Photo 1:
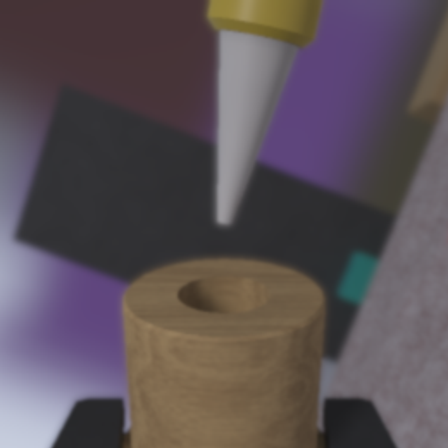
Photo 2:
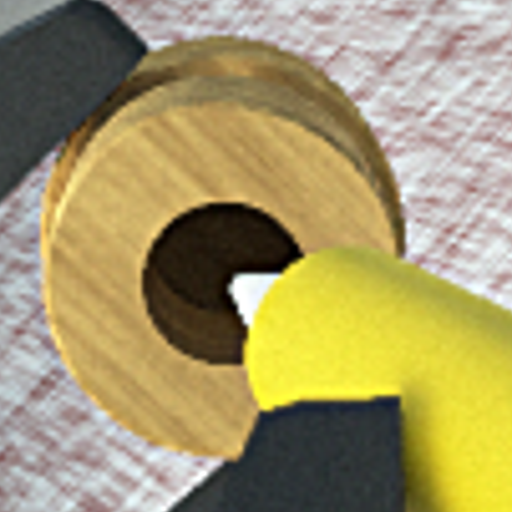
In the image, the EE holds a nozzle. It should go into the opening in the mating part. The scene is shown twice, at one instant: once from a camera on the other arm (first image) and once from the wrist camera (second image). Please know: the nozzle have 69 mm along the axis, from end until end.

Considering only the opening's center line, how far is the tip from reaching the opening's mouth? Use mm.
8.1 mm
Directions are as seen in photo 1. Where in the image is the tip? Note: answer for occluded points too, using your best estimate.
[224, 223]
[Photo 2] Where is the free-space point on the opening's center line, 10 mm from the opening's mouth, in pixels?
[226, 311]
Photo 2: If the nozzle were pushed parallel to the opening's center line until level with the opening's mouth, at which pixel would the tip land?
[243, 267]
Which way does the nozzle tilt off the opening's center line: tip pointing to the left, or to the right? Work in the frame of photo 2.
left
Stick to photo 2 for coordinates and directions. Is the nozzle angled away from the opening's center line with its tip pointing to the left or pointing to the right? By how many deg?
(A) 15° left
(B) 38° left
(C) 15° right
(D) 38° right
A
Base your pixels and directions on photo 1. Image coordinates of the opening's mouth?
[223, 294]
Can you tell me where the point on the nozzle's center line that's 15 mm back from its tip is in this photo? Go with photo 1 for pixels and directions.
[250, 86]
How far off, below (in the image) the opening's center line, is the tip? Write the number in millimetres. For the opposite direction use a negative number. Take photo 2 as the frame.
-1.1
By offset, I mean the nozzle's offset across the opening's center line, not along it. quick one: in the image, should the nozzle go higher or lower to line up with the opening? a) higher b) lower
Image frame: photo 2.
b
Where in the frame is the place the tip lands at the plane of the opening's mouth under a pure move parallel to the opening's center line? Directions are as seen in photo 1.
[224, 288]
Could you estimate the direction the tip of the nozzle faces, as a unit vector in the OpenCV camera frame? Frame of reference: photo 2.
[-0.37, -0.24, 0.90]
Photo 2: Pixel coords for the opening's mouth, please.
[225, 284]
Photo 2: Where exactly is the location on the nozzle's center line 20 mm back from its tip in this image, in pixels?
[342, 346]
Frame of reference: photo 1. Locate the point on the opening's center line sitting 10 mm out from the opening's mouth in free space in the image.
[223, 211]
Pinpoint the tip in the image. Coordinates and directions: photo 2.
[244, 287]
